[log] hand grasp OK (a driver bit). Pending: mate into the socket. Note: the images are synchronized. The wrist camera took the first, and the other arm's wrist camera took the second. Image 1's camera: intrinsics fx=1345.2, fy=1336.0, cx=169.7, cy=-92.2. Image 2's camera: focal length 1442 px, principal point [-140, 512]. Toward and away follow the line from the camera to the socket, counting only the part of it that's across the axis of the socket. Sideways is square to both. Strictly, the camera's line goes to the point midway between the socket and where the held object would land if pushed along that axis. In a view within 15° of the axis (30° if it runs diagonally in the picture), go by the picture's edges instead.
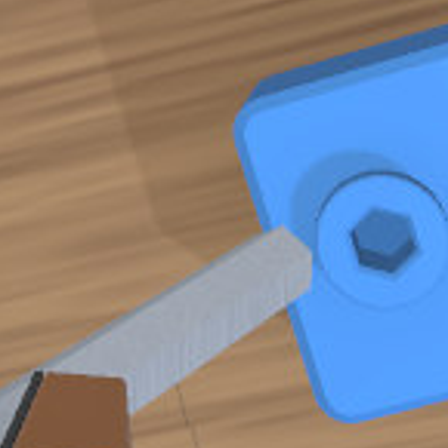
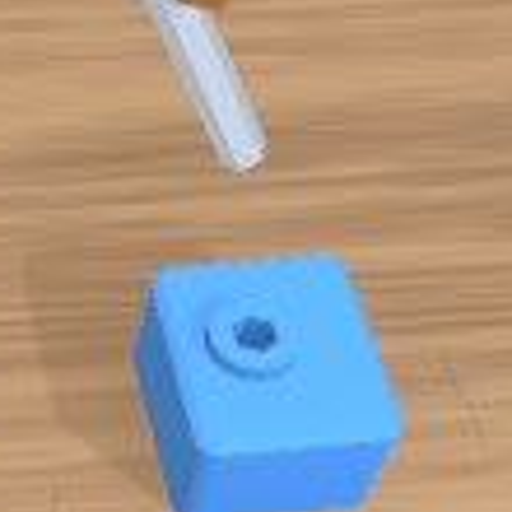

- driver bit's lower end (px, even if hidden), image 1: [284, 260]
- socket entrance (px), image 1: [382, 242]
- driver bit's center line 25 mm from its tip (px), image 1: [145, 351]
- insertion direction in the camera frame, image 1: [0.15, -0.01, 0.99]
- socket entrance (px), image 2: [255, 331]
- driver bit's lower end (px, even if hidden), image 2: [244, 154]
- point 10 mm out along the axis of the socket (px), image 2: [267, 298]
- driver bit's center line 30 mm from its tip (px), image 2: [192, 38]
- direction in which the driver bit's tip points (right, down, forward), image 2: [0.48, 0.43, 0.76]
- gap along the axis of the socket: 38 mm
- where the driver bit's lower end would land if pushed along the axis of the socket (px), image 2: [202, 295]
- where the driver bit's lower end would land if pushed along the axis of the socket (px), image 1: [302, 185]
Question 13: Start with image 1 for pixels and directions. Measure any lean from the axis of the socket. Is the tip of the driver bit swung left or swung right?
It's swung right.
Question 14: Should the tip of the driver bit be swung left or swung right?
It should be swung left.
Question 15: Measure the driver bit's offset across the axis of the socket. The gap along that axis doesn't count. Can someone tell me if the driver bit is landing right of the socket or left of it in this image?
It's landing left of it.
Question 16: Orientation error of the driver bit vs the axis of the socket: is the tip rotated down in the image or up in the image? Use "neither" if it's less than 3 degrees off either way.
up
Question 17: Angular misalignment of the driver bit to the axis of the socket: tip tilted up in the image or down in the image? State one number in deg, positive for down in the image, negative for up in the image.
-7.2
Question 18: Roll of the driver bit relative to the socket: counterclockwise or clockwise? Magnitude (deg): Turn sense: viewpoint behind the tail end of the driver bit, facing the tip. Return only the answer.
clockwise, 20.8 degrees
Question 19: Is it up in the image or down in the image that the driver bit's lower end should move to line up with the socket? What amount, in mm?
down, 7 mm
